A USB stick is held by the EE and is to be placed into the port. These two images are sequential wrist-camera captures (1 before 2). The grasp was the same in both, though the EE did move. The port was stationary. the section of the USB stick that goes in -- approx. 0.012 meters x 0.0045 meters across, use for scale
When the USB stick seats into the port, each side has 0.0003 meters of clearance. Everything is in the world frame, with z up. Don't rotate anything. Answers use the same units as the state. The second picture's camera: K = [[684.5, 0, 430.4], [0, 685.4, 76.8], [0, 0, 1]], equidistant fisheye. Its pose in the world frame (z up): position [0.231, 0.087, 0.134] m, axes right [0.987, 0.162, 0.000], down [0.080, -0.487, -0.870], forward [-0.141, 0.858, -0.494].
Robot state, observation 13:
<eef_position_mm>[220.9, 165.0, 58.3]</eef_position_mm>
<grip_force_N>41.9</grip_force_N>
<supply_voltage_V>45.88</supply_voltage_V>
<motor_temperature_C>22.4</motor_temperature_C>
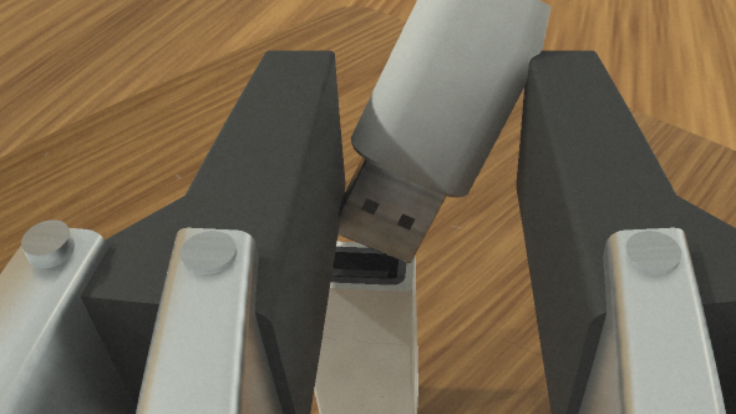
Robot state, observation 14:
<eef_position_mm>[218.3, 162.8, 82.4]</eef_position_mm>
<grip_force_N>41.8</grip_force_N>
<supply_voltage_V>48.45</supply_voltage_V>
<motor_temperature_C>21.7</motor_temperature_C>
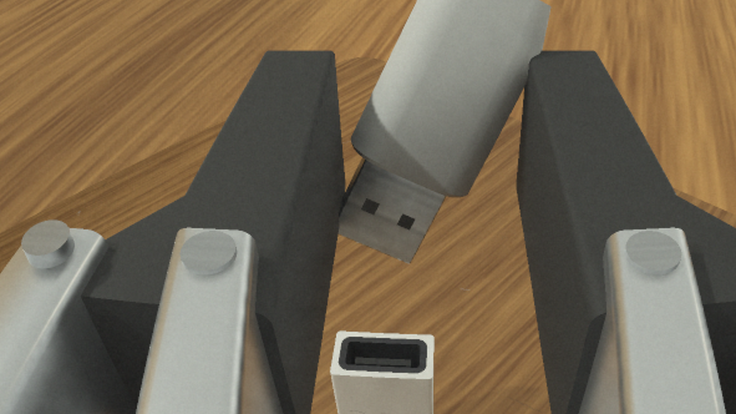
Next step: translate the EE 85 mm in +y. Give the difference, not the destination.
[0.0, 85.0, 0.0]
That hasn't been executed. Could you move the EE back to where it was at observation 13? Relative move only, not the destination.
[2.6, 2.2, -24.1]
